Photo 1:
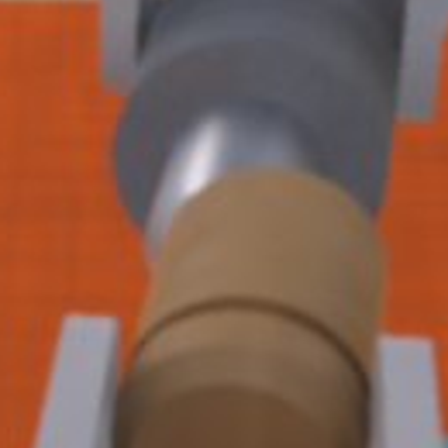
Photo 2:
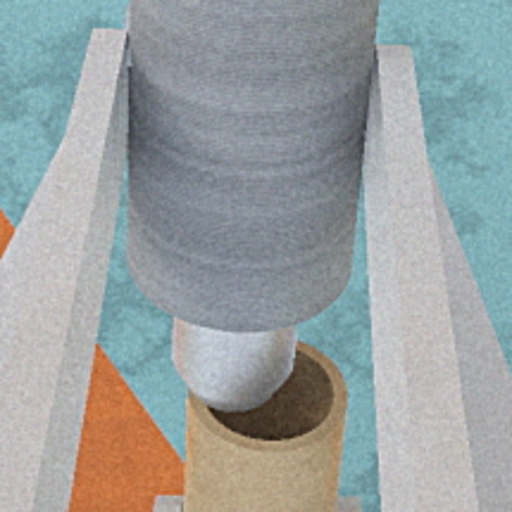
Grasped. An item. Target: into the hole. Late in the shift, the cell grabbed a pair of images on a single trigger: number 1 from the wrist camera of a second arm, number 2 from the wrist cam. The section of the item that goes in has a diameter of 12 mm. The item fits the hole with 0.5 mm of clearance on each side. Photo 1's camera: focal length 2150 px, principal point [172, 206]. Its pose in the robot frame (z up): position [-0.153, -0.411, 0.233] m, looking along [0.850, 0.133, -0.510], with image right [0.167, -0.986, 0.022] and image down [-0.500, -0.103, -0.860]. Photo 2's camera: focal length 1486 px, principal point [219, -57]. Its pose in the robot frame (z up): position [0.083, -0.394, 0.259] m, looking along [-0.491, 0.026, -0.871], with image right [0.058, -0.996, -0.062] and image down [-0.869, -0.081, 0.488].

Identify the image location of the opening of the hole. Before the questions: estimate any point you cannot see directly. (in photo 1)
[274, 267]
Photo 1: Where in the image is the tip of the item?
[222, 273]
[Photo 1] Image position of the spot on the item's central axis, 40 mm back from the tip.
[280, 36]
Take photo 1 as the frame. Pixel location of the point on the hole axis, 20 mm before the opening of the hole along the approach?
[300, 136]
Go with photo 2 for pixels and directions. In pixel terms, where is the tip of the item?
[232, 378]
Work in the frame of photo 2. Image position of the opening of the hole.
[268, 390]
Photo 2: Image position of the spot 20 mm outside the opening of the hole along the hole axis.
[279, 230]
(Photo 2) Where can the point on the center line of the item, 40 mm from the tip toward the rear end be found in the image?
[251, 36]
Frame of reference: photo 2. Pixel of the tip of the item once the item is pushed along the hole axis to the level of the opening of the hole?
[232, 380]
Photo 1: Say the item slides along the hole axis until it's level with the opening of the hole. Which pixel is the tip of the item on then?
[222, 275]
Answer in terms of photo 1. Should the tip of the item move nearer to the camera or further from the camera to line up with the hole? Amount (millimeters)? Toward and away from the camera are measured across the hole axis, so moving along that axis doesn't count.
nearer, 1.5 mm
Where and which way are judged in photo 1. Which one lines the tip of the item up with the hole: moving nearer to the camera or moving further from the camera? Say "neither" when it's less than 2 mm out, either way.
neither
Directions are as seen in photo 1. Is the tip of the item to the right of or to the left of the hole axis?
left
